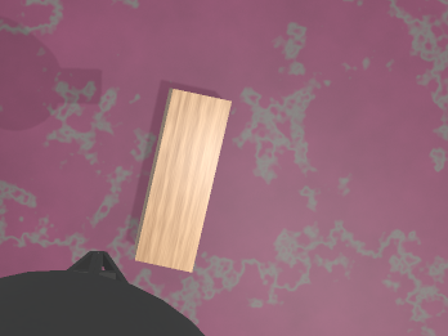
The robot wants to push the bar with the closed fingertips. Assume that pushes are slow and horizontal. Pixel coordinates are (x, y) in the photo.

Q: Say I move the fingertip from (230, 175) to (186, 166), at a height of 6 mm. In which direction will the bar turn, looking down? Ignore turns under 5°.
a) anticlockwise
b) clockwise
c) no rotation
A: a
